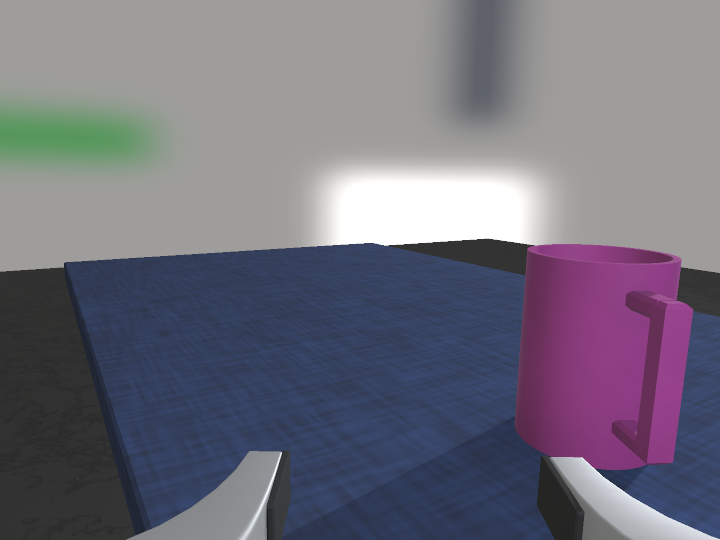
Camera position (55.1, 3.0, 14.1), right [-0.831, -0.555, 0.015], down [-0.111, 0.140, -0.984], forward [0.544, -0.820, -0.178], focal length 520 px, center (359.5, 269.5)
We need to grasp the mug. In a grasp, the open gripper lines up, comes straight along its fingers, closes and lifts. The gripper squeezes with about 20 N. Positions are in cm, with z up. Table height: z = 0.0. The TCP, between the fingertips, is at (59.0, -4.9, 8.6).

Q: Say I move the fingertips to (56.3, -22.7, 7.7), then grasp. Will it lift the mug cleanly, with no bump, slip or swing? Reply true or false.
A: true

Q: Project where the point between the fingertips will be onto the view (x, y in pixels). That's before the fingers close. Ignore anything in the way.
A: (659, 328)

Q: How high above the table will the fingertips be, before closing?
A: 7.7 cm

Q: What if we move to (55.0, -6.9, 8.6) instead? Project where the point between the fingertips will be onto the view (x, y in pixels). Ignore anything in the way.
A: (676, 499)

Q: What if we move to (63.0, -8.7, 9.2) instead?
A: (352, 351)

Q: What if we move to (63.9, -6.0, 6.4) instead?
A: (265, 474)
